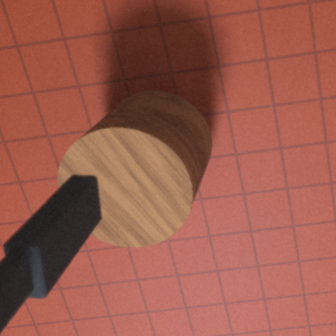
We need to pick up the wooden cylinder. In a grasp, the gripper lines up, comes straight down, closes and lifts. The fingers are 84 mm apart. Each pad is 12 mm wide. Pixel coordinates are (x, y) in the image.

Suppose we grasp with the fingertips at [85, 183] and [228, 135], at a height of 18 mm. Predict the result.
It's held firmly, and lifts cleanly.
